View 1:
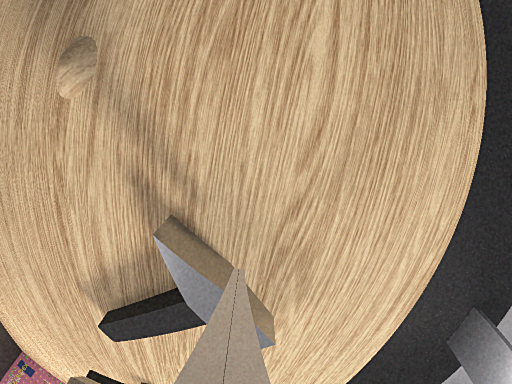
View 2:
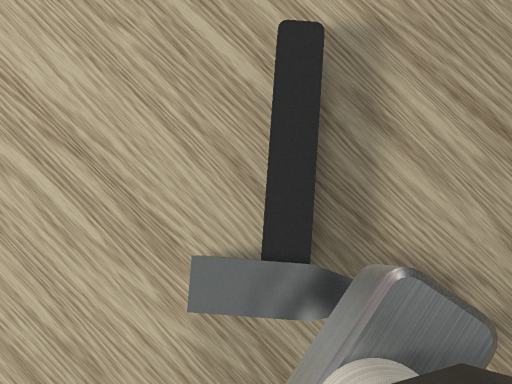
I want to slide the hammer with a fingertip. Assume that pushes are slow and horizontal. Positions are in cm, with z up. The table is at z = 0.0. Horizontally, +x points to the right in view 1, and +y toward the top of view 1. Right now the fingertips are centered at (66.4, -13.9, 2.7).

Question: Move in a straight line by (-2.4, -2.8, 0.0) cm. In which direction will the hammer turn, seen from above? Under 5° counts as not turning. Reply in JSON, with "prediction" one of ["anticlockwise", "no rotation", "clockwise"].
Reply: {"prediction": "anticlockwise"}

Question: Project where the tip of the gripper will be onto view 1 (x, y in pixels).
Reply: (205, 301)
